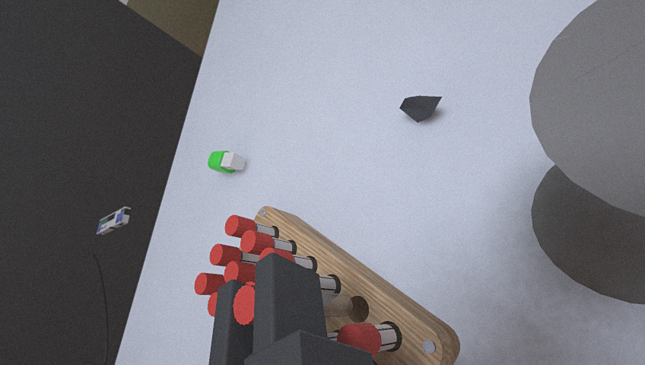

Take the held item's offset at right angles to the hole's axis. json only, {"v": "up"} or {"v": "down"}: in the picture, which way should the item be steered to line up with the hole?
{"v": "down"}
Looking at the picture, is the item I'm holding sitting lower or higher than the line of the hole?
higher
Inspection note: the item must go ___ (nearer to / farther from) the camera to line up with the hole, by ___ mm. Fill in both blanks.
Nearer to, 0.8 mm
